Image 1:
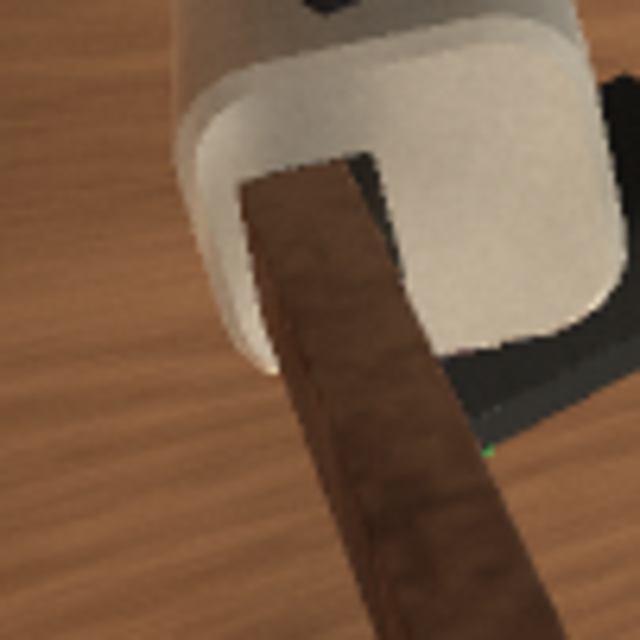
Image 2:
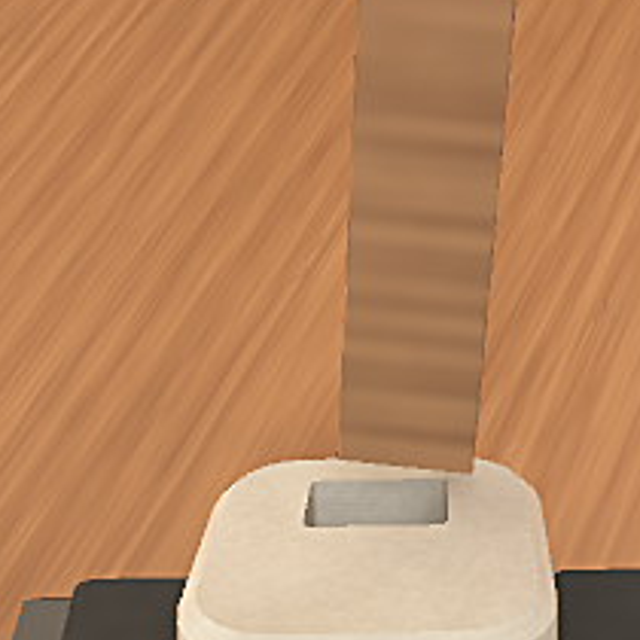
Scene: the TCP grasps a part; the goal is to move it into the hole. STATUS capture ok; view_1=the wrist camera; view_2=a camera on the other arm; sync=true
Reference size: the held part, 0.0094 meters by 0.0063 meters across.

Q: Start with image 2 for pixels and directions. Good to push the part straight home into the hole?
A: No. Swing the part's rear end 4° left and 10° away from the camera, pivoting on its tip. Roll it 5° counterclockwise, as seen from its rear end. Move the part 2.4 mm left and 1.4 mm towards the camera. Then slide it straight in.
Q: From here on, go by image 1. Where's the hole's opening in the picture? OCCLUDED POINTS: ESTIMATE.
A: (334, 230)
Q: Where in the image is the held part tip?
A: (303, 241)
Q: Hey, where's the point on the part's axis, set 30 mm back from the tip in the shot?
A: (418, 522)
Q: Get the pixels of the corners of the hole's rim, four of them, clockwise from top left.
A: (258, 175), (372, 150), (407, 283), (296, 308)
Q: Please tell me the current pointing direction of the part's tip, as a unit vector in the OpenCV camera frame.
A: [-0.35, -0.38, 0.86]
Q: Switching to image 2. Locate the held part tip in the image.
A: (409, 440)
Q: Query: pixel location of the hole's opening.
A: (377, 501)
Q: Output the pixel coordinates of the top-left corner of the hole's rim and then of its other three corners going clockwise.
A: (311, 480), (446, 478), (447, 524), (301, 527)
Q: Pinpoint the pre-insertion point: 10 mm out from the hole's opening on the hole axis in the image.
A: (373, 366)
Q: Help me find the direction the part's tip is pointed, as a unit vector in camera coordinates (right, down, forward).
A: [-0.07, 0.94, 0.34]
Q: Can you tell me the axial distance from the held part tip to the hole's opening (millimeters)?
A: 3.8 mm
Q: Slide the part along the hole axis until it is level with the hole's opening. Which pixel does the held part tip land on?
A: (410, 491)
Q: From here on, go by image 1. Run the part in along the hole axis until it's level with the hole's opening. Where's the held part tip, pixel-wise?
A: (300, 204)
